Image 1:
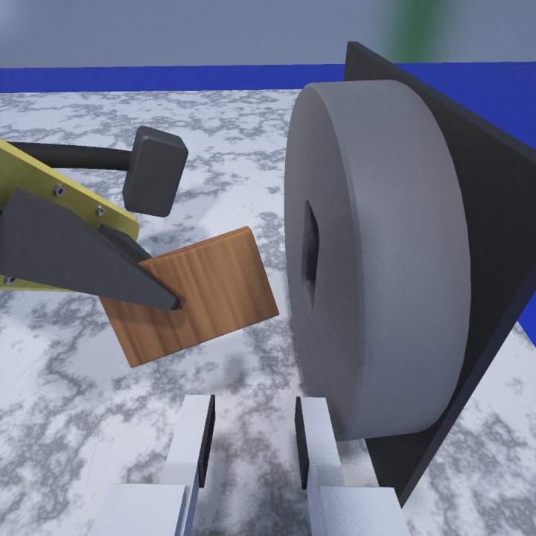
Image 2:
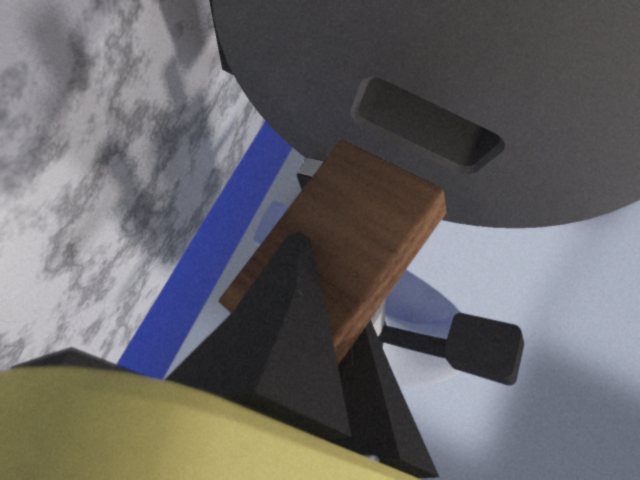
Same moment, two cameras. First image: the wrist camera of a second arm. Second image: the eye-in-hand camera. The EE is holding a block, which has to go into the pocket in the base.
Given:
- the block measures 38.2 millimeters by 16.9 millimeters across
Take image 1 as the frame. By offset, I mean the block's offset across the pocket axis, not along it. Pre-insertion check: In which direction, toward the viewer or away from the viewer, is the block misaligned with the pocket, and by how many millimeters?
Away from the viewer, 2.0 mm
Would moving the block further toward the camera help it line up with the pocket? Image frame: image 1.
Yes
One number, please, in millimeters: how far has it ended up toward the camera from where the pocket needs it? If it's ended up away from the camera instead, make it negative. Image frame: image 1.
-2.0 mm
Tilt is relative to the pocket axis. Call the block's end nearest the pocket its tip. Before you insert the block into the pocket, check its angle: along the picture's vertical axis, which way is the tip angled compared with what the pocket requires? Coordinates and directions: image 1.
Up
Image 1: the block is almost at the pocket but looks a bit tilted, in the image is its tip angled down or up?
its tip is angled up.
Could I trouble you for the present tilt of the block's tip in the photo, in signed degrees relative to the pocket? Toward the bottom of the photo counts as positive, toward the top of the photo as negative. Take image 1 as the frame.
-15°
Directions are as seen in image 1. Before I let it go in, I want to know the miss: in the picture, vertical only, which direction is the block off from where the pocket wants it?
Down
